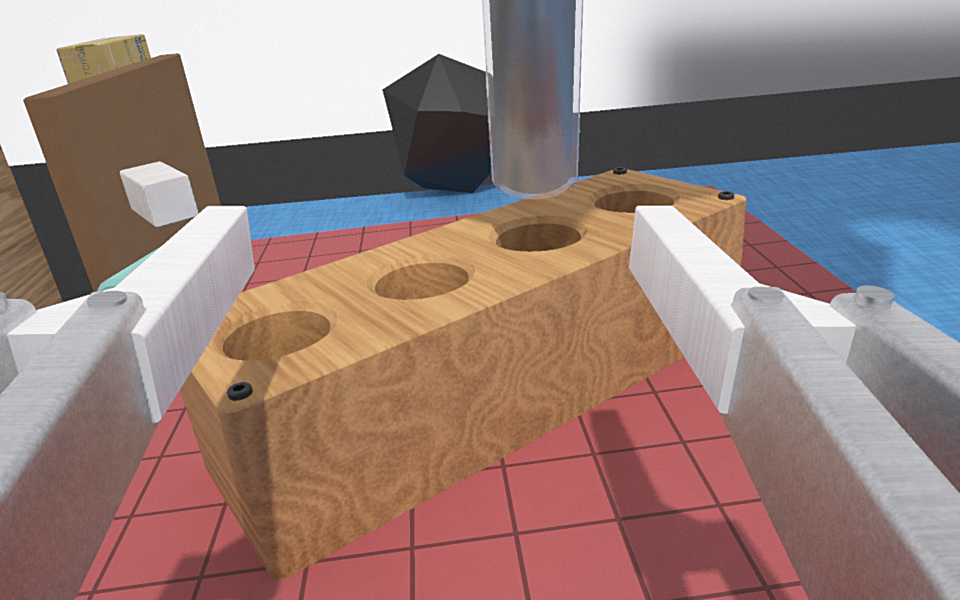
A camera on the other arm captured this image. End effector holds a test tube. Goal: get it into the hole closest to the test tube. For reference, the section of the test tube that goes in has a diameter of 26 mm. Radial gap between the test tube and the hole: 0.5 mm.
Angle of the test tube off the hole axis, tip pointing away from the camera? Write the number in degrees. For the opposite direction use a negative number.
15
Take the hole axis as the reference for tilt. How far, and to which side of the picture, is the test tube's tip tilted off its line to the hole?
2° to the left
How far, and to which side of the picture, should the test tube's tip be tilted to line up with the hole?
2° to the right
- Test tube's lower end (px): x=534, y=178
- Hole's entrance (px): x=537, y=232
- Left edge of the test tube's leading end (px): x=496, y=179
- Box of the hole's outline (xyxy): [495, 217, 580, 249]
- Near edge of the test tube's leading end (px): x=535, y=199
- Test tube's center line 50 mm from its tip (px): x=532, y=10
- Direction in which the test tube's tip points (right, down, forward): [0.06, 0.75, 0.66]
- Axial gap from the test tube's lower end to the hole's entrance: 17.8 mm
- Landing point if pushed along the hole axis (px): x=537, y=232
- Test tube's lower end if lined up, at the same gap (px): x=534, y=178
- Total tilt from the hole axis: 15 deg
